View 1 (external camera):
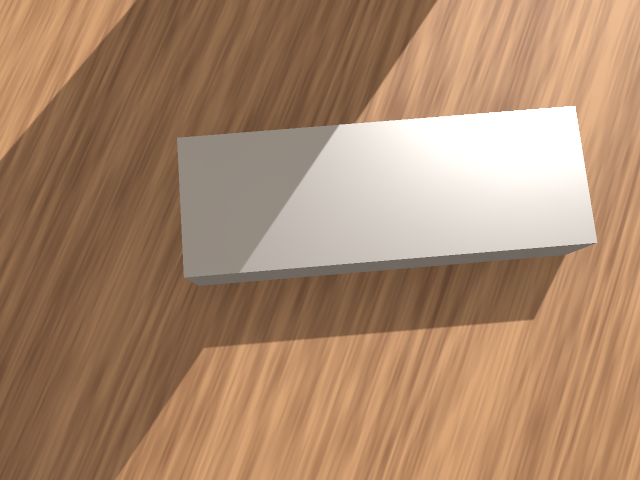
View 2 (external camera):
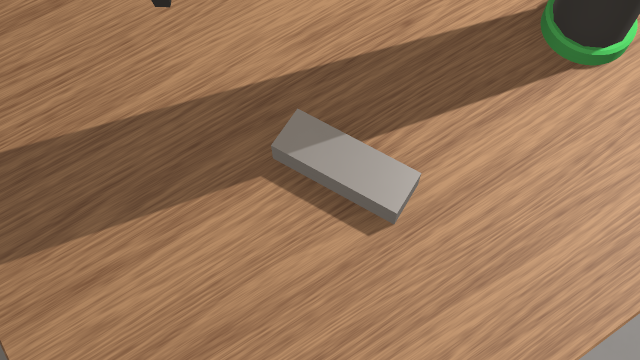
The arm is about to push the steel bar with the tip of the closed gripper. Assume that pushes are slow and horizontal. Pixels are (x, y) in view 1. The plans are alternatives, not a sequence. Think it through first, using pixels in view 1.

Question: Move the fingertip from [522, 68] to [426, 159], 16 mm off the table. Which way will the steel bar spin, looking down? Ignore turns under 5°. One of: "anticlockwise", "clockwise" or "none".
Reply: Center of mass: [380, 199]
Looking along the push, its line passes 1 mm left of the center of mass.
The fingertip meets that side 51° from head-on, so it slides along it, and the force ends up left of the center of mass.
That turns it clockwise.
Answer: clockwise

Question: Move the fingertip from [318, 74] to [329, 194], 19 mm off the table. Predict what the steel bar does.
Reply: Center of mass: [380, 199]
Looking along the push, its line passes 17 mm right of the center of mass.
Pushing on the right turns it counterclockwise.
Answer: It slides, and turns counterclockwise by about 20° (seen from above).
